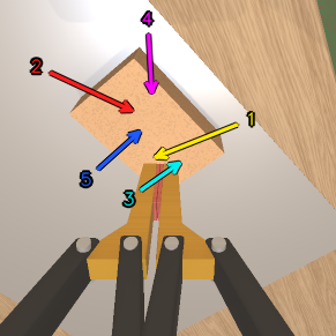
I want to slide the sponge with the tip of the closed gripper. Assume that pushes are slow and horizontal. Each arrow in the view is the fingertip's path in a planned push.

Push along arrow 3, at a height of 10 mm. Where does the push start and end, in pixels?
From (141, 189) to (179, 163)

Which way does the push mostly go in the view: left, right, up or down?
right

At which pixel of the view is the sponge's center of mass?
(150, 124)

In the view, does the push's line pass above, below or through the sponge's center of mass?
Below it

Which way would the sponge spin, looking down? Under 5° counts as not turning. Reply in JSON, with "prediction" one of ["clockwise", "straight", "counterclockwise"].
{"prediction": "counterclockwise"}
